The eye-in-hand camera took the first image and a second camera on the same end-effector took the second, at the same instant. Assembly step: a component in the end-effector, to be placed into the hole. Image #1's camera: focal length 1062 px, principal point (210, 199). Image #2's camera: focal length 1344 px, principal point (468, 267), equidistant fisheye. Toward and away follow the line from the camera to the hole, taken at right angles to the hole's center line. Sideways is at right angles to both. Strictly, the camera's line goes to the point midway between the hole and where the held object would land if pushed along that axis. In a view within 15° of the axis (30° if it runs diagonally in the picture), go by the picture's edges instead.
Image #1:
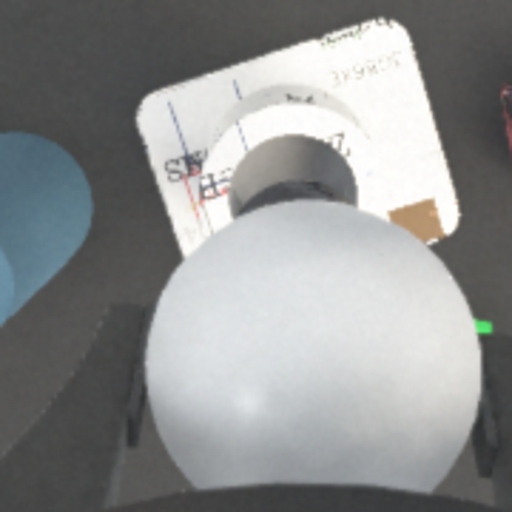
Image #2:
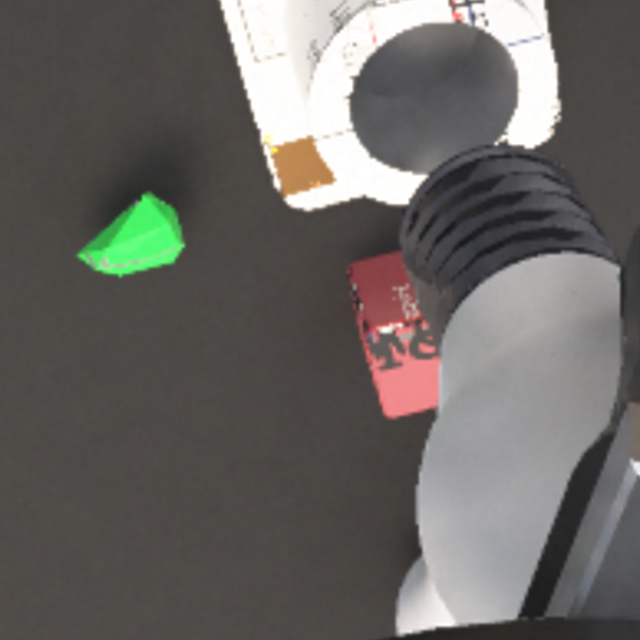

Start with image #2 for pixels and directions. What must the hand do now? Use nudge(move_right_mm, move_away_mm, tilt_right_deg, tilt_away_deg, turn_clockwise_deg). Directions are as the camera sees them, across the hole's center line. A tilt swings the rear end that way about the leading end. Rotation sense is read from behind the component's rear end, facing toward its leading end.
nudge(0.5, 0.3, 0, 0, 0)
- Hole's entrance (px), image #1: (293, 197)
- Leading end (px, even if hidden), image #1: (297, 246)
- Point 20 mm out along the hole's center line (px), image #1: (296, 223)
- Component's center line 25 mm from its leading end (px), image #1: (303, 292)
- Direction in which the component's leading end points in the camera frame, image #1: [0.05, -0.24, 0.97]
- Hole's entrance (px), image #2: (435, 100)
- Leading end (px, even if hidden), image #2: (488, 220)
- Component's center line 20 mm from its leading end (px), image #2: (530, 310)
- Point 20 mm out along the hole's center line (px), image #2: (467, 167)
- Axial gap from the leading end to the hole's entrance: 33.7 mm
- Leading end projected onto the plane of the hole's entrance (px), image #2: (431, 99)
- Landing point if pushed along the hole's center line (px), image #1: (292, 200)
